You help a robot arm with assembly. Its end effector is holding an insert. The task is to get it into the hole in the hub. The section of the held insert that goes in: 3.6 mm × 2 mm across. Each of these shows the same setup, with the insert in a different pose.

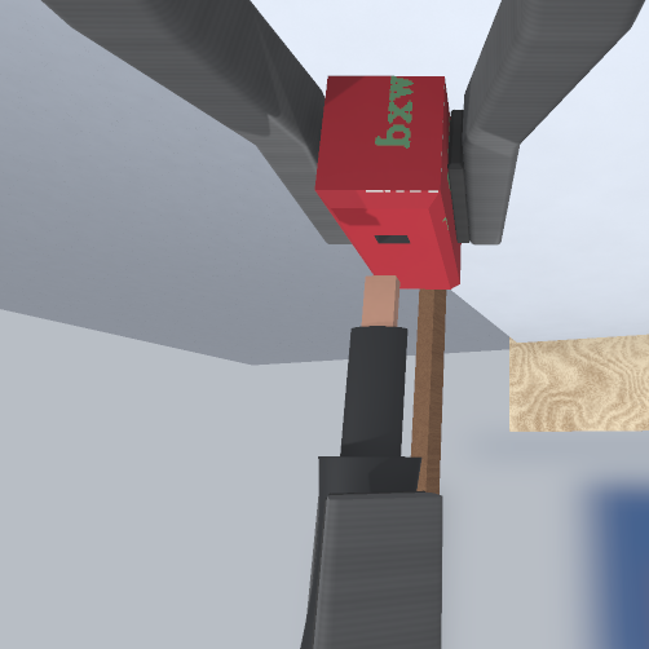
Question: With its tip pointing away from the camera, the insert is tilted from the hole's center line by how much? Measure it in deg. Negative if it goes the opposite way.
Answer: 0
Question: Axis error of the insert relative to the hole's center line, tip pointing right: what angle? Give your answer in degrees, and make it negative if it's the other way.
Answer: 0
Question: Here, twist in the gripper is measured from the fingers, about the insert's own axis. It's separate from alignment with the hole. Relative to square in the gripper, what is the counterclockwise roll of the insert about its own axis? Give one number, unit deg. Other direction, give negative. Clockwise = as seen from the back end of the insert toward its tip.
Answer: 24
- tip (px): (383, 278)

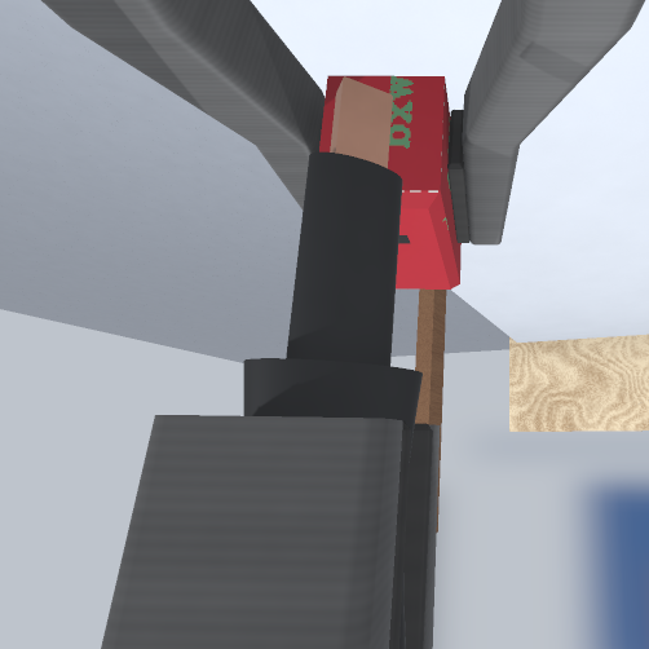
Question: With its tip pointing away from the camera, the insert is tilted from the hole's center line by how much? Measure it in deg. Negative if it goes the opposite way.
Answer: -2
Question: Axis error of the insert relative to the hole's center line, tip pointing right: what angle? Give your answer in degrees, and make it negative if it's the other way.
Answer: 0
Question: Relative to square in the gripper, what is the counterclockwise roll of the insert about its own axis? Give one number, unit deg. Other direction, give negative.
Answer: -32
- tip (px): (364, 93)

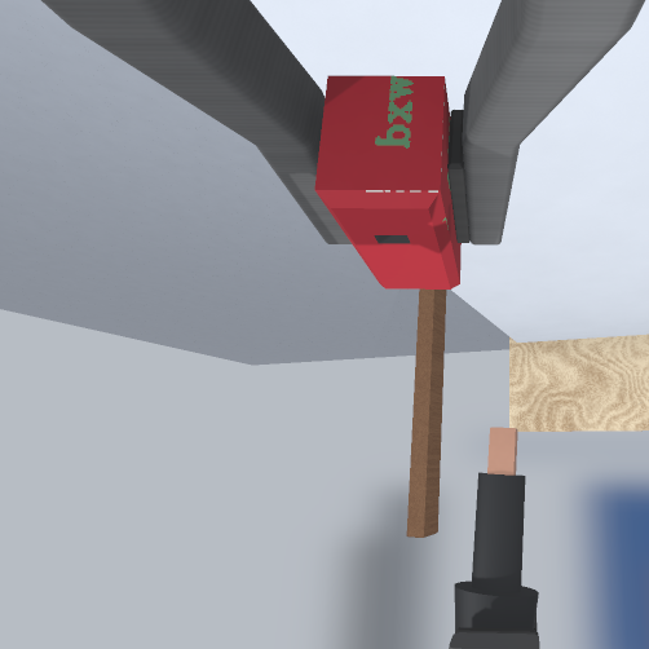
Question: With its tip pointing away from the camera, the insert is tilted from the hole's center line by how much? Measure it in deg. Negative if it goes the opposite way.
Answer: 0
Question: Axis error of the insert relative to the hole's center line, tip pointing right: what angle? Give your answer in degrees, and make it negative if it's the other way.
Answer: 3
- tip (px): (504, 427)

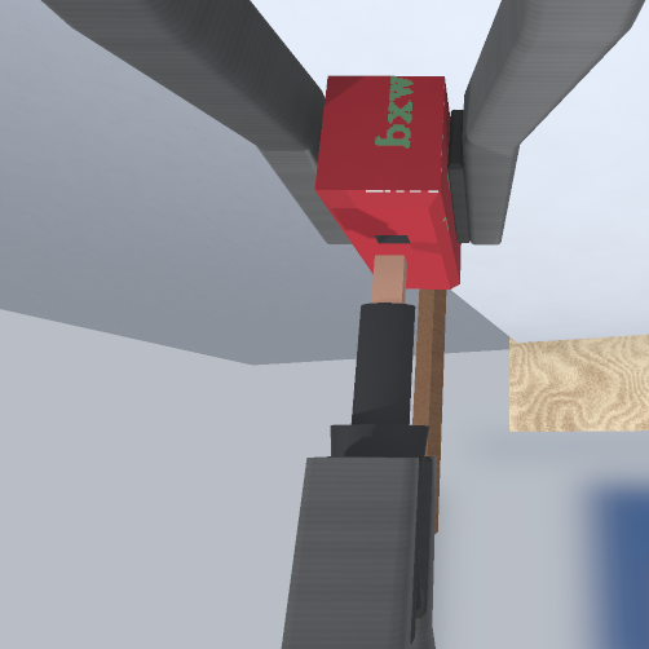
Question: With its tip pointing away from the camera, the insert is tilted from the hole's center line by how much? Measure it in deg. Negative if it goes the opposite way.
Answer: 0
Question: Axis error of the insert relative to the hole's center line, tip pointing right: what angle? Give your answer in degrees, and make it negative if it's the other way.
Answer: 0
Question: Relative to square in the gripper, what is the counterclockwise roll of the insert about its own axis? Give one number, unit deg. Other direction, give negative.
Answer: 0
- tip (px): (391, 258)

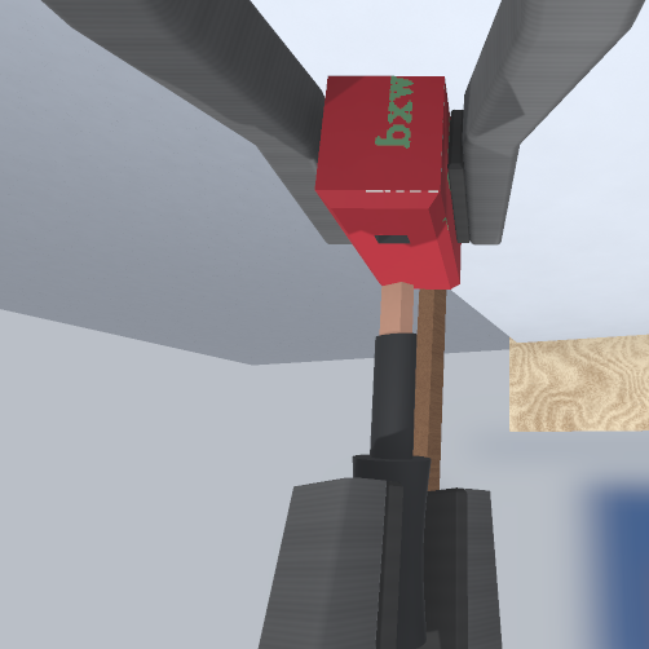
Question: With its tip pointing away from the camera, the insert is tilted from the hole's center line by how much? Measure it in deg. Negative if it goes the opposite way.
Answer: -5
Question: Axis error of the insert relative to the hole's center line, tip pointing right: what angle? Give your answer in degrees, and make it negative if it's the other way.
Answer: -1
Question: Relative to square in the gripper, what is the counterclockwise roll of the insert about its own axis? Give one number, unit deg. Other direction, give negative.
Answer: -1
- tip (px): (397, 285)
